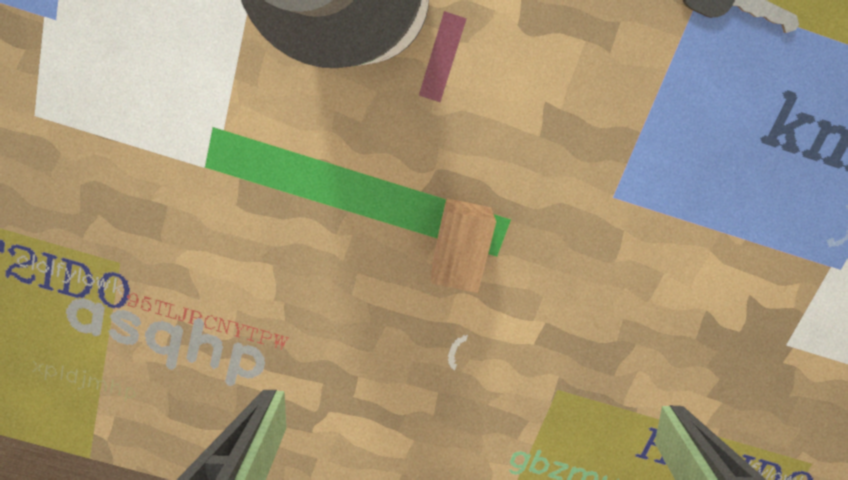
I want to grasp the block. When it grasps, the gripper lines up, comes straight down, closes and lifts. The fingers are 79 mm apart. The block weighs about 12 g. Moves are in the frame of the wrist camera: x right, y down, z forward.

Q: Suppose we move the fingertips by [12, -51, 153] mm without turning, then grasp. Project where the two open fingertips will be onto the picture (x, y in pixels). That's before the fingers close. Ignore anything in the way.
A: [386, 208] and [552, 214]

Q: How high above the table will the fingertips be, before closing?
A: 9 mm

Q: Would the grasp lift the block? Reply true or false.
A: true

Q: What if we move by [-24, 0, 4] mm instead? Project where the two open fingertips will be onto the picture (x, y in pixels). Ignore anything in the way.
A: [182, 403] and [541, 418]

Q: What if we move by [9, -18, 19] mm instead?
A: [339, 314] and [662, 326]

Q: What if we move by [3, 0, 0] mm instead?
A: [302, 409] and [673, 424]

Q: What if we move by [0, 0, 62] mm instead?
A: [332, 351] and [578, 360]

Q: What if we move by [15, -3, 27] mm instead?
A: [368, 369] and [674, 381]

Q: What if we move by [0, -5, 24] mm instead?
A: [308, 361] and [618, 373]

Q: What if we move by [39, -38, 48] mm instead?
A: [457, 232] and [725, 242]

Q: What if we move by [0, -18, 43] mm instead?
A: [321, 304] and [596, 314]
